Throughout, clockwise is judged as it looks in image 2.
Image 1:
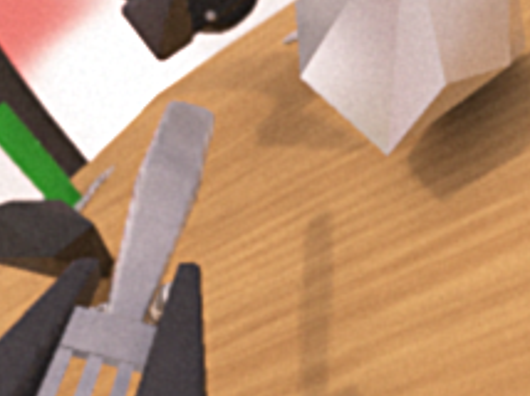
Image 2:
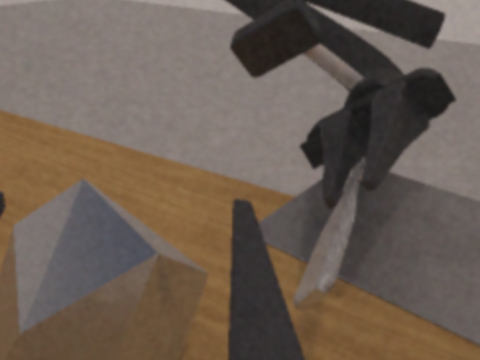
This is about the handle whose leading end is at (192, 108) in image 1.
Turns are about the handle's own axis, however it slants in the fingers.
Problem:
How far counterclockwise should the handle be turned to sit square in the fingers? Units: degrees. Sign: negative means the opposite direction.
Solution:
-17
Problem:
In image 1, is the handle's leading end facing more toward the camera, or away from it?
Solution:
away
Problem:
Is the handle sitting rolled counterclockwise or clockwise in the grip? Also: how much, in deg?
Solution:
counterclockwise, 17 deg
